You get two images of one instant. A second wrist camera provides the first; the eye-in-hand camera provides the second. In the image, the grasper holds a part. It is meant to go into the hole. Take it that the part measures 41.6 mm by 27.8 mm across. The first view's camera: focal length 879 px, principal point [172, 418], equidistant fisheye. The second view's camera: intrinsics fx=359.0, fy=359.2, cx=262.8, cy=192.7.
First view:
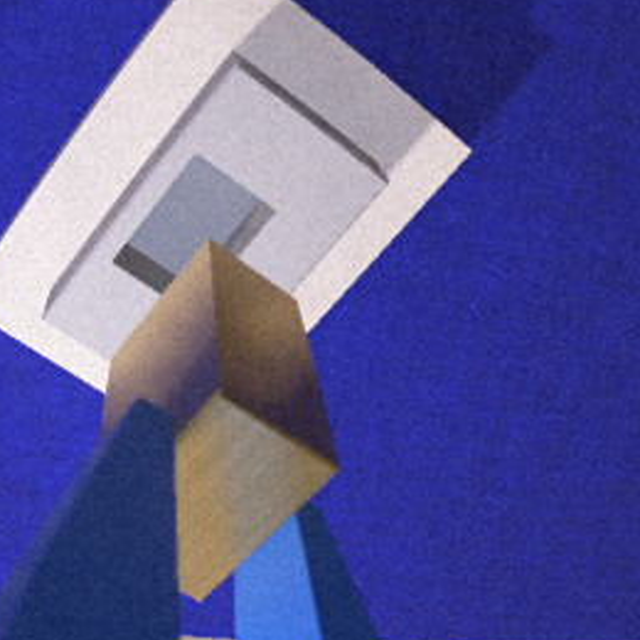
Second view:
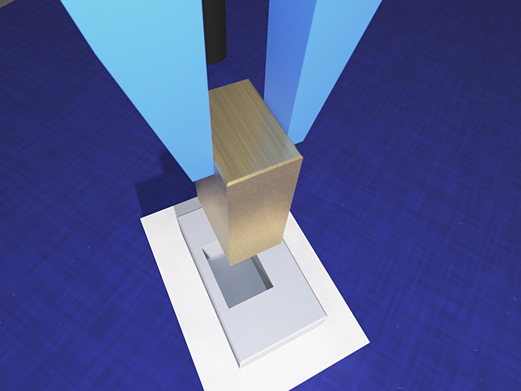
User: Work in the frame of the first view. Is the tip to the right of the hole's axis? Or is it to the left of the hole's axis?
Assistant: right
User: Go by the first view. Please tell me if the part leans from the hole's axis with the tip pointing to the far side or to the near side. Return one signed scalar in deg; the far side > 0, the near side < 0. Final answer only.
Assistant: 0.0
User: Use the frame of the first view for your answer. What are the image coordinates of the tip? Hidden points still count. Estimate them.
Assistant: [202, 328]
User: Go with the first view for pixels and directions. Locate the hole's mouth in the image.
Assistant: [193, 236]
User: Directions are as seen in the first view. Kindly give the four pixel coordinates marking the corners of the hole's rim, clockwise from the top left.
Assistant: [196, 152], [277, 211], [190, 314], [110, 262]
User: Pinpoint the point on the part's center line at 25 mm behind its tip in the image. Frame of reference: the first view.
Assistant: [204, 378]
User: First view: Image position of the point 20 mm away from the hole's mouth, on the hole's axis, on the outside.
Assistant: [193, 260]
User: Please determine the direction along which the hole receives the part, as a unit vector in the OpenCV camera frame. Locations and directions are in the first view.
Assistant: [0.01, -0.54, 0.84]
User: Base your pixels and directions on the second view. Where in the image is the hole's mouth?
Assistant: [236, 266]
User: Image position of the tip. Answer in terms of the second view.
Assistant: [238, 220]
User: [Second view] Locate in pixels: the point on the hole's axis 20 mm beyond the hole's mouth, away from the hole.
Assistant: [236, 255]
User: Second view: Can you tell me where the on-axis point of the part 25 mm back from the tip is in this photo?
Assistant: [238, 195]
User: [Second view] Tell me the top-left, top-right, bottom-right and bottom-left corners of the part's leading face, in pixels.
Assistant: [199, 199], [244, 182], [279, 243], [231, 264]
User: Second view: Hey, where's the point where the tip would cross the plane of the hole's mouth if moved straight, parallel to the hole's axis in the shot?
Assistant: [238, 264]
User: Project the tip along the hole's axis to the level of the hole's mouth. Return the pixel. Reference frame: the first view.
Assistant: [198, 237]
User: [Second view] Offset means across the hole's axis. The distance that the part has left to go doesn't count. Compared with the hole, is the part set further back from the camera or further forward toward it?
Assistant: Further back
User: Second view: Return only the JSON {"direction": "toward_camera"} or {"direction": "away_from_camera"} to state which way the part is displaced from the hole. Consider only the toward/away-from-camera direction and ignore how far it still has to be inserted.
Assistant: {"direction": "away_from_camera"}
